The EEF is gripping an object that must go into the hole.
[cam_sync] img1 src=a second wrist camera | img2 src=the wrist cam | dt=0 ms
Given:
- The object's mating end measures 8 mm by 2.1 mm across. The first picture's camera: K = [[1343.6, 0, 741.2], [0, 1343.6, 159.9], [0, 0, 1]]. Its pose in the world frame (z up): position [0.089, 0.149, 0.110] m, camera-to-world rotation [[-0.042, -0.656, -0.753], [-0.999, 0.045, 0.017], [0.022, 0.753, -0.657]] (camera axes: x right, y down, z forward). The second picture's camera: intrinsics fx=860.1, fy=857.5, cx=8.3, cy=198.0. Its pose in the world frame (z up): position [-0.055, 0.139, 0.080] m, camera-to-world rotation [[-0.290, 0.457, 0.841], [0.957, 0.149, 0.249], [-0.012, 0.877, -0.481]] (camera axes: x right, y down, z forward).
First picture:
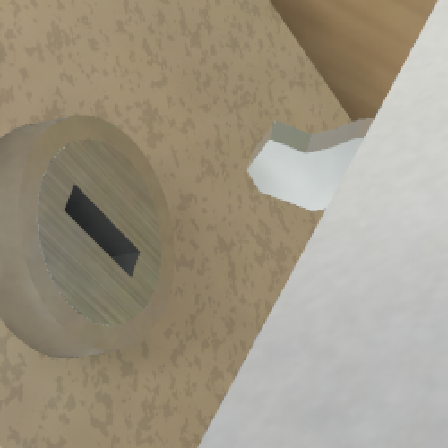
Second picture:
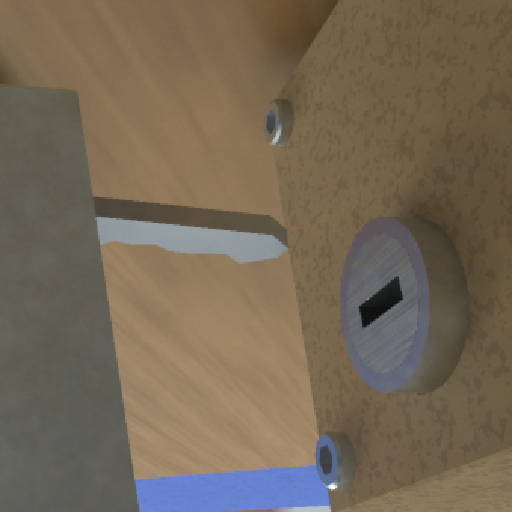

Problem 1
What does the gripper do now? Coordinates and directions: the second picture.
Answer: Swing the object's rear end 3° toward the bottom of the picture and 3° away from the viewer, pivoting on its tip. Roll it 4° anticlockwise, as seen from its rear end. Shift the object 5.5 mm toward the bottom of the picture. Then slide it straight in.
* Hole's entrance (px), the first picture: [103, 232]
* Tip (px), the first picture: [256, 171]
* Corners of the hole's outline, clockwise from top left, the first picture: [73, 183], [139, 251], [130, 278], [63, 210]
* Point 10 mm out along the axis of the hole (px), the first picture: [225, 209]
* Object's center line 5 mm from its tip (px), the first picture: [318, 162]
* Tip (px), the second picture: [282, 243]
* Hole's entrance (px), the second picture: [380, 303]
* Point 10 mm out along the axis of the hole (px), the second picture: [284, 298]
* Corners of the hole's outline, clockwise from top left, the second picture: [359, 306], [398, 275], [403, 299], [363, 329]
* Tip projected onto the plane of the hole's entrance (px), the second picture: [379, 248]
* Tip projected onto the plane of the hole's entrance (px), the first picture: [136, 194]
